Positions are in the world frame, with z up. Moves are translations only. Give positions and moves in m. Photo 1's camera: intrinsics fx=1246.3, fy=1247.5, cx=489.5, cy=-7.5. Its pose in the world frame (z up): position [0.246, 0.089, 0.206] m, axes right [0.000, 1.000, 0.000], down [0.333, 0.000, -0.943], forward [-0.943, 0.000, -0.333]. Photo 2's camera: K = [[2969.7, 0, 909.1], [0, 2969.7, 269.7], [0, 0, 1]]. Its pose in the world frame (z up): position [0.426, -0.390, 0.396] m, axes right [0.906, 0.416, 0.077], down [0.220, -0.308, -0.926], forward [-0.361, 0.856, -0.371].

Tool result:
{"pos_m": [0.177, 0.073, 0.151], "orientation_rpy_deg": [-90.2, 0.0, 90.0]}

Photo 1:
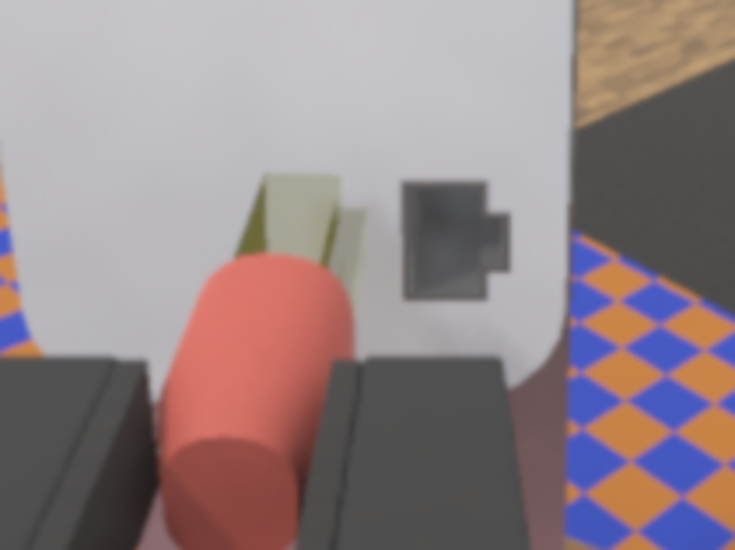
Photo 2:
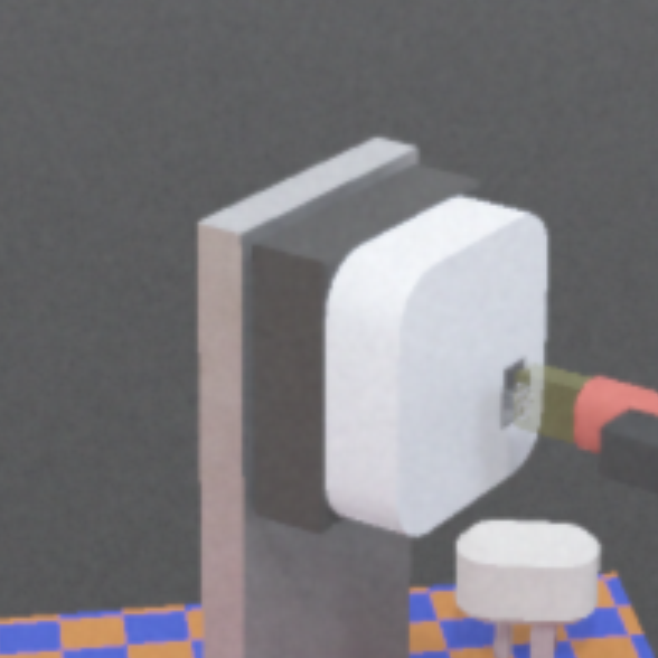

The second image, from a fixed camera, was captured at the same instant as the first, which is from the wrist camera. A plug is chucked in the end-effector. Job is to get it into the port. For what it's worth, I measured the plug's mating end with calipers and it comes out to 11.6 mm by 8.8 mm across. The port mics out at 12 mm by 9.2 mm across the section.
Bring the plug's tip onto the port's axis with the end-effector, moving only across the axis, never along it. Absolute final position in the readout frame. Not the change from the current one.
[0.177, 0.085, 0.144]
